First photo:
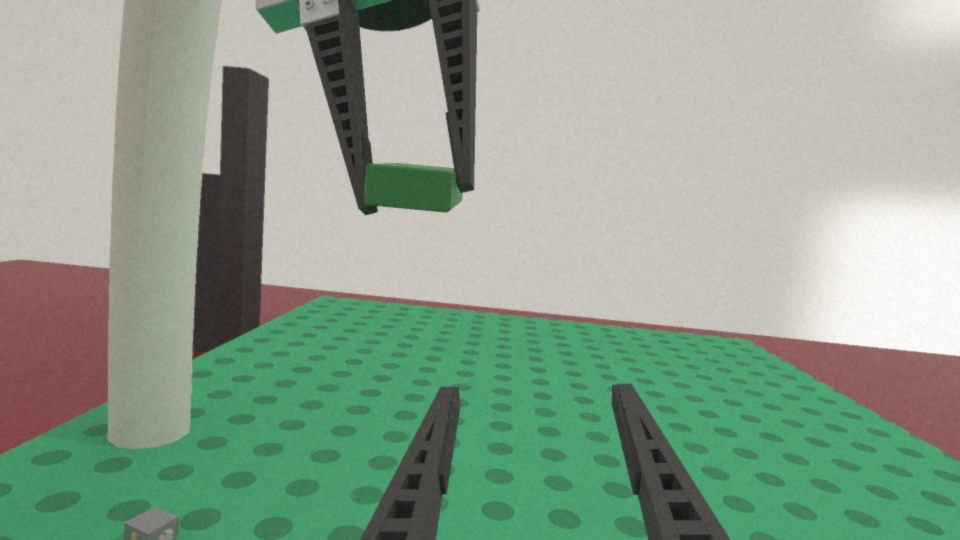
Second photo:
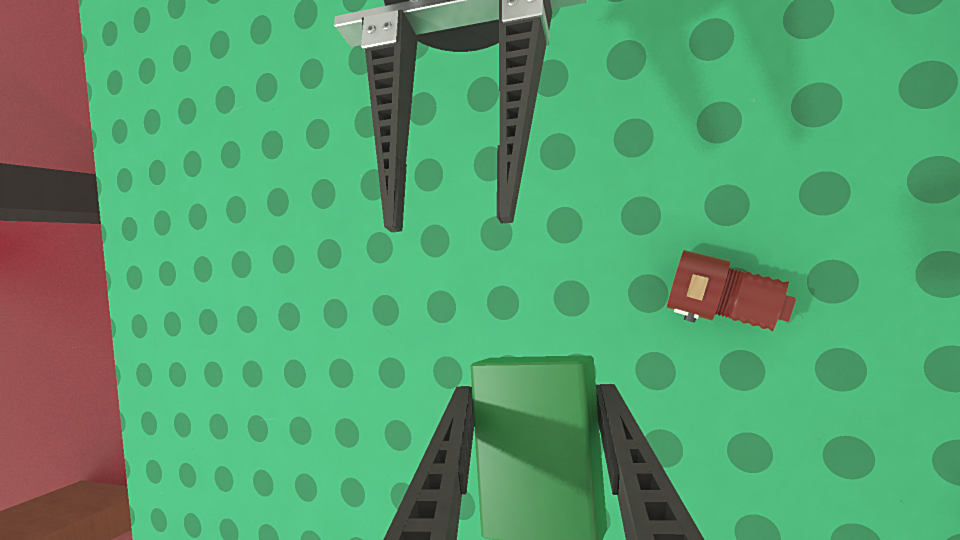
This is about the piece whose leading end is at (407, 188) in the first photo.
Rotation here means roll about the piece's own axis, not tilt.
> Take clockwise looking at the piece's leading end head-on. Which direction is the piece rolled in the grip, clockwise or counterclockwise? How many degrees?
18 degrees clockwise
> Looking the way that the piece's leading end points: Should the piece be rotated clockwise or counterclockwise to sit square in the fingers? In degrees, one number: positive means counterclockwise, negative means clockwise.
-18
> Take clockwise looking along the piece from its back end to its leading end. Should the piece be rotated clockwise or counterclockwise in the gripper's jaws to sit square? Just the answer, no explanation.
clockwise
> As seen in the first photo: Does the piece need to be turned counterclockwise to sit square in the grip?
yes
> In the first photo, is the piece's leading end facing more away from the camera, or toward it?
toward
